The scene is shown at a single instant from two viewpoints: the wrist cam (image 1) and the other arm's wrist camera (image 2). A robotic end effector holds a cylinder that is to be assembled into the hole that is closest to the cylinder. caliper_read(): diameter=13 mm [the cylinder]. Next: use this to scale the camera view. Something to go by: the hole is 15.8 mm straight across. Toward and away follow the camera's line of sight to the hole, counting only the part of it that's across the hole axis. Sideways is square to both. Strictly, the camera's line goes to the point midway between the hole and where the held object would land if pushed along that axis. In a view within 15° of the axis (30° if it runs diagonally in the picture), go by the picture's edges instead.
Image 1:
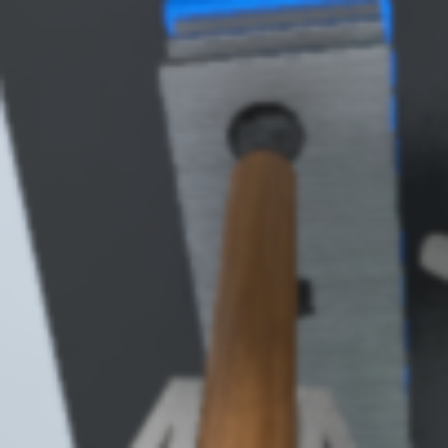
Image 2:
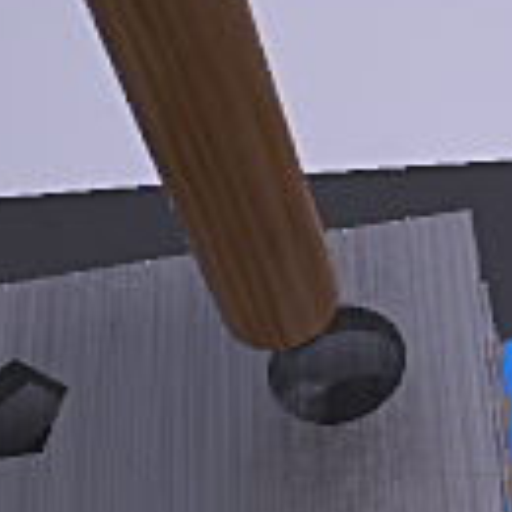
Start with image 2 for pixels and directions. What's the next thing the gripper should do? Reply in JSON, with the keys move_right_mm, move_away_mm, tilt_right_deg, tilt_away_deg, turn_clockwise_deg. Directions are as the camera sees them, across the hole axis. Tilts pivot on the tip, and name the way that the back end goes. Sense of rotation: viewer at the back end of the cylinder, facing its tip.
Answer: {"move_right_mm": 3.2, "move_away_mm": -1.4, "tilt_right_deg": 0, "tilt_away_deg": 0, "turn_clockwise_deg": 0}
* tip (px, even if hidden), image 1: (263, 179)
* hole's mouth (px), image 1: (265, 137)
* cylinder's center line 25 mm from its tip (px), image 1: (259, 245)
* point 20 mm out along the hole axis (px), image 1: (262, 183)
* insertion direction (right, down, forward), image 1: [0.06, -0.50, 0.86]
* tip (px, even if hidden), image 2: (282, 305)
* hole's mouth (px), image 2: (336, 363)
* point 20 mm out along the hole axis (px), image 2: (296, 256)
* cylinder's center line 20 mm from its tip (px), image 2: (236, 186)
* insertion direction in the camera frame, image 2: [0.11, 0.57, 0.82]
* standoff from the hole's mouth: 1.2 cm
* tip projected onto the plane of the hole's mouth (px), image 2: (306, 365)
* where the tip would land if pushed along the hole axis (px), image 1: (265, 153)
